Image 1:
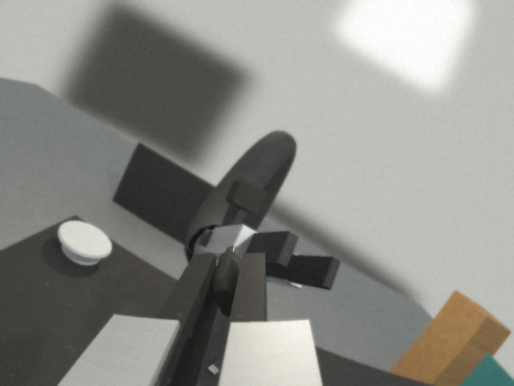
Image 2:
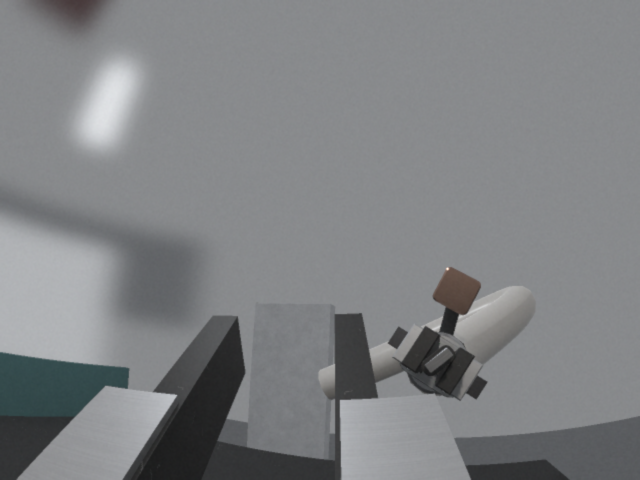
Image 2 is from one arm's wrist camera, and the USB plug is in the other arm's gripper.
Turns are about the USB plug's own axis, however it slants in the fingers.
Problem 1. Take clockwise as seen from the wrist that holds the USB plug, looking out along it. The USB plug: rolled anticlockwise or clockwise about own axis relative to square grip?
Anticlockwise

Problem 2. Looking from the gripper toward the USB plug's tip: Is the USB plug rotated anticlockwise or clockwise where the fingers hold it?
Anticlockwise

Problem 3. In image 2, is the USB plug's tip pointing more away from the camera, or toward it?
Toward

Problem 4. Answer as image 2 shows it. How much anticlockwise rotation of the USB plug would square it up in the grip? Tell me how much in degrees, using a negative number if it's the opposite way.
19

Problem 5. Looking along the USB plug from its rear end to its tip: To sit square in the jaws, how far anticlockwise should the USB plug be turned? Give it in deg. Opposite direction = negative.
-19
